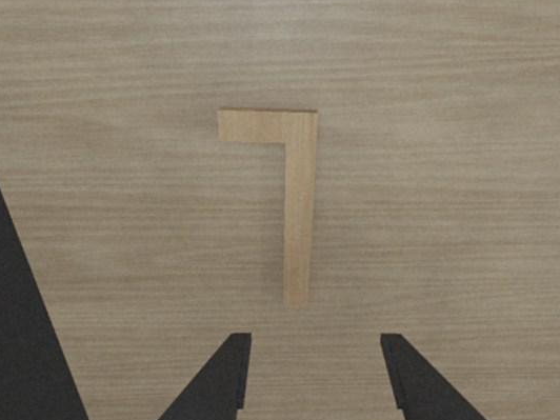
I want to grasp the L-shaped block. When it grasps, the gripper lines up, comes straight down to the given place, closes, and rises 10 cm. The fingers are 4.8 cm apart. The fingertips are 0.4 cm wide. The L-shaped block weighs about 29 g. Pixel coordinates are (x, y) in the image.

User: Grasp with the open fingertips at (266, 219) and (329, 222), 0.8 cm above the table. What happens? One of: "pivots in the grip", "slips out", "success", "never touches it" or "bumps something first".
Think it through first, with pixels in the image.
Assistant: Way in: clear.
The fingers overlap it by 0.3 cm from their tips.
Width at the pads: 2.0 cm
Once gripped, the pads press on it head-on.
Weight: about 29 g
Center of mass: (289, 199), 1.9 cm horizontally from the middle of where it's gripped
The pads can hold that.
Answer: success
